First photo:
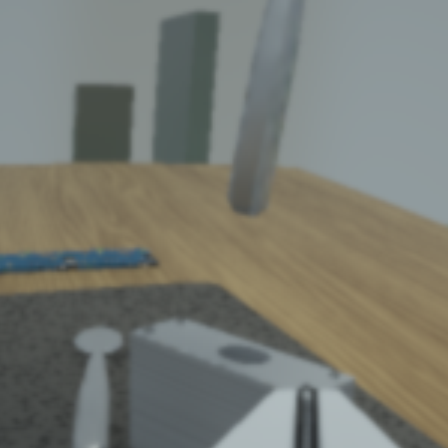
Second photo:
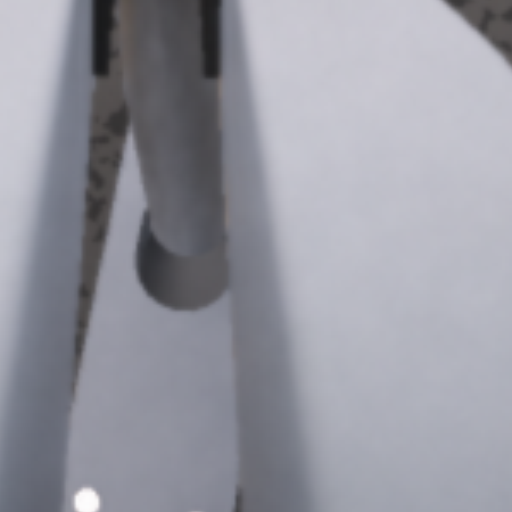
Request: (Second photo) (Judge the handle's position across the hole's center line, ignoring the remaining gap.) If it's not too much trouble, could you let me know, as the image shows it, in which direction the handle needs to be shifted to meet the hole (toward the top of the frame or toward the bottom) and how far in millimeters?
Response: Toward the top of the frame, 4 mm
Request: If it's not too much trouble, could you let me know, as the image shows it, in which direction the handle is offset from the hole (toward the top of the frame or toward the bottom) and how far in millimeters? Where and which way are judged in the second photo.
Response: Toward the bottom of the frame, 4 mm
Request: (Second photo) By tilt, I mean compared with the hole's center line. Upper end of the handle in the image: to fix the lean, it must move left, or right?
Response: right
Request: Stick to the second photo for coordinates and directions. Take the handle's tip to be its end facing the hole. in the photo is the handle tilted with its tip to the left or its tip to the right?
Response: right
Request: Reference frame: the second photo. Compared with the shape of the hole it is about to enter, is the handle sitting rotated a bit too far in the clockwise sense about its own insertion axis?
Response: No
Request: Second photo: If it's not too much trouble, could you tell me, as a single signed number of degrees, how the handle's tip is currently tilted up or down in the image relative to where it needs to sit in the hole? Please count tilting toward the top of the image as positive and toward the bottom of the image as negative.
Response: -5°
